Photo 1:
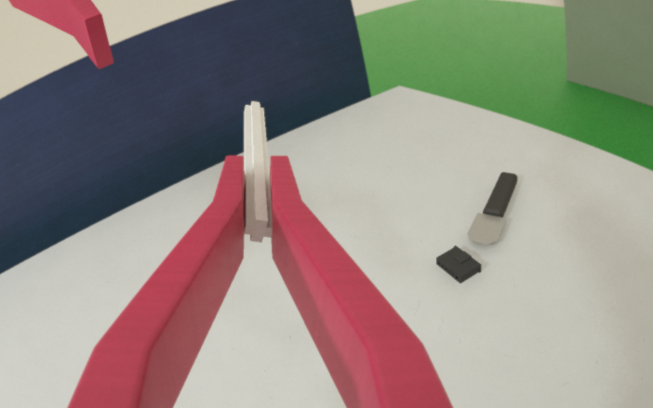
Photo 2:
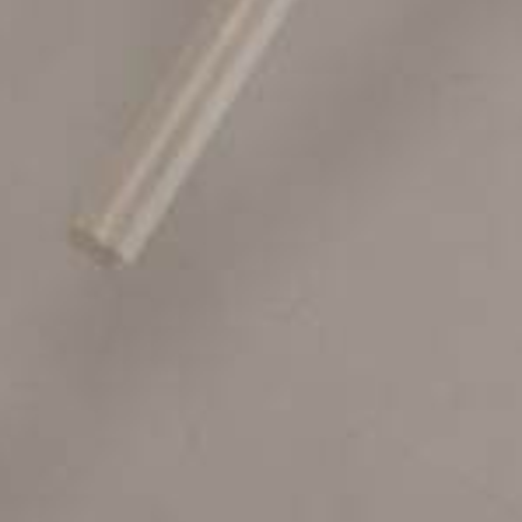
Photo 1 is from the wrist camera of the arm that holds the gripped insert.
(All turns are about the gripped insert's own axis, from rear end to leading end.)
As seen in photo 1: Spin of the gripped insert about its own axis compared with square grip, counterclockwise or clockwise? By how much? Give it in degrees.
clockwise, 11.9 degrees

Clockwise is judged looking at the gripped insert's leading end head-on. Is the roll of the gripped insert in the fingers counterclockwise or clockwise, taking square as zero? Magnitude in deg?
counterclockwise, 11.9 degrees

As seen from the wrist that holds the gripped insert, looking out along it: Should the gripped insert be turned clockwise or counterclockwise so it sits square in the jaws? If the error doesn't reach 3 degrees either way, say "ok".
counterclockwise
